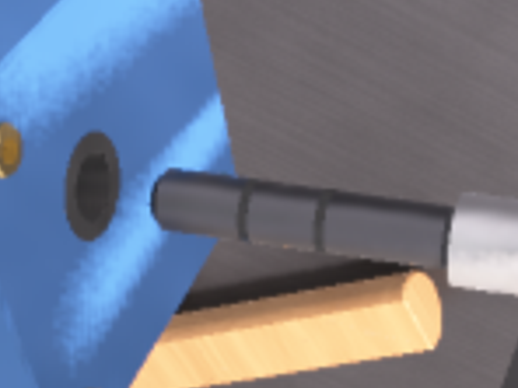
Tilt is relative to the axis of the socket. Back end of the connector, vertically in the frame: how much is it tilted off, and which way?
2°, down
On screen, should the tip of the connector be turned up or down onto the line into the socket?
down
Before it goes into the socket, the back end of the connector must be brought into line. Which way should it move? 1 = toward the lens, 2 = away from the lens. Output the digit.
1
